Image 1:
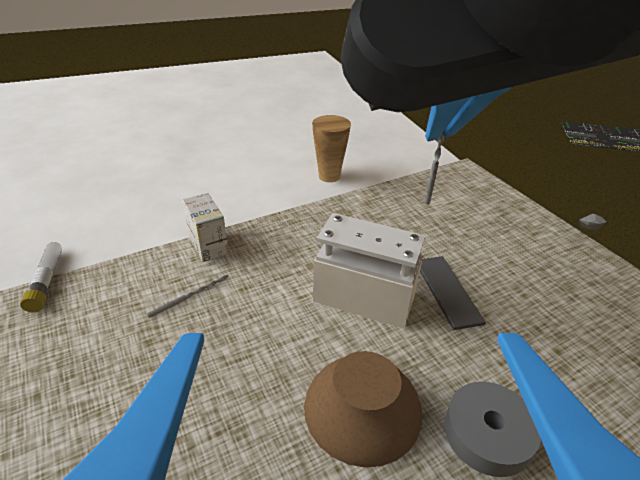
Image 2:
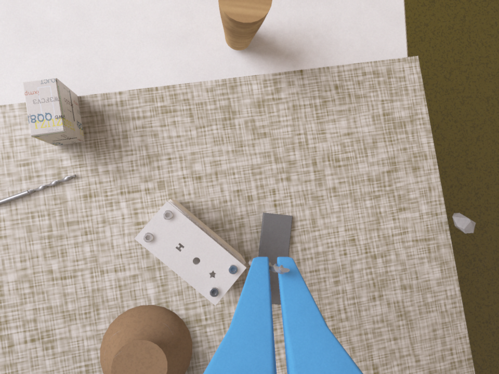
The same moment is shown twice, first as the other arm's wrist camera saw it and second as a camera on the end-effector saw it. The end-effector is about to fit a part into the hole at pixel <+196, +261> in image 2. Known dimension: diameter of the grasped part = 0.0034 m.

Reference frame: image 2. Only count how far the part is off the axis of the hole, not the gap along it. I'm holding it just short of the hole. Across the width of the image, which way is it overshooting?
To the right.

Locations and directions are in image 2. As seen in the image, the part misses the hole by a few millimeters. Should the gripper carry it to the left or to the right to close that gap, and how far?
To the left, 28.9 mm

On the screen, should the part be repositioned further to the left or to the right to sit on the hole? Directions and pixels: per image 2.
It should be repositioned further to the left.

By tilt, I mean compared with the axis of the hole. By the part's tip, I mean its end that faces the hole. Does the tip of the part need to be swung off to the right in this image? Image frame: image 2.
Yes.

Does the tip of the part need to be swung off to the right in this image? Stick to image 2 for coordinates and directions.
Yes.

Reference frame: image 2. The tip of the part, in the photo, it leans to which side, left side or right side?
left

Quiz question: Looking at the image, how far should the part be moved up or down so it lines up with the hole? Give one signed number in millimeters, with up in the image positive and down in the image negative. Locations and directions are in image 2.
-1.6 mm

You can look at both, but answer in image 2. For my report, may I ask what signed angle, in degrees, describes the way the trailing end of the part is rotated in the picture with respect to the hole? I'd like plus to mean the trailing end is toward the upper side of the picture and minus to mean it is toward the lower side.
+6°
